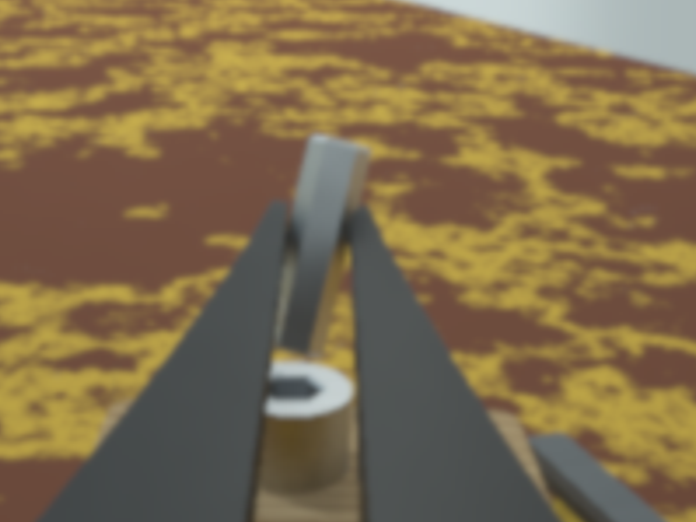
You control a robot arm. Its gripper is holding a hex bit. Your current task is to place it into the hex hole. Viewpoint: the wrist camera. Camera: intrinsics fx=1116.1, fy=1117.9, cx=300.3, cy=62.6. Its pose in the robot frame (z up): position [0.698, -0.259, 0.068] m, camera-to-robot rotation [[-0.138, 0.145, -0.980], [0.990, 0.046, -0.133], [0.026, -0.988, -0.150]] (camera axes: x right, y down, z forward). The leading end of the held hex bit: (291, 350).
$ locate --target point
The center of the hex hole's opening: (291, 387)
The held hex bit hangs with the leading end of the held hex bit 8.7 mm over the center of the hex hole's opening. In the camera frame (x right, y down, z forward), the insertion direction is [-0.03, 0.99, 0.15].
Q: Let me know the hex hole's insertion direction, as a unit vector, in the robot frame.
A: [0.00, 0.00, -1.00]
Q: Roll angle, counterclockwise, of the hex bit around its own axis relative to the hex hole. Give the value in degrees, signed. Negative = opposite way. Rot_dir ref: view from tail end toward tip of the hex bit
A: -1
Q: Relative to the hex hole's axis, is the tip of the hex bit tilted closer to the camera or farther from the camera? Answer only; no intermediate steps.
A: Closer
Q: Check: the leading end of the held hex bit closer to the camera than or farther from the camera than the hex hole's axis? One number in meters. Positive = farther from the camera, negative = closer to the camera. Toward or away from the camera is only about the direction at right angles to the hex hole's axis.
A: -0.007
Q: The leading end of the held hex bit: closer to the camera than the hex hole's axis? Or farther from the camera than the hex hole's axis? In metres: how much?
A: 0.007 m closer
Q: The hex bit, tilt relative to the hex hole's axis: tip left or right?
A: Left
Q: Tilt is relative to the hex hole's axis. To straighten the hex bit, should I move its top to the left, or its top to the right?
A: Top to the left
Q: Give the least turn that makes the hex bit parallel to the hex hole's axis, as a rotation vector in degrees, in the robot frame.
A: [10, 16, 0]
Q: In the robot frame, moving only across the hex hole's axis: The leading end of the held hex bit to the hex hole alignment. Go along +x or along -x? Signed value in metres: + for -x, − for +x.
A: 0.007
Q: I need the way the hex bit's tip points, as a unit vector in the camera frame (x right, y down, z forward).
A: [-0.23, 0.97, -0.11]
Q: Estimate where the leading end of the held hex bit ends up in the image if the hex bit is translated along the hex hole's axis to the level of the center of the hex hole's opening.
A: (290, 408)
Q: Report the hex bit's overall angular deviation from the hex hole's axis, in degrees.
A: 19
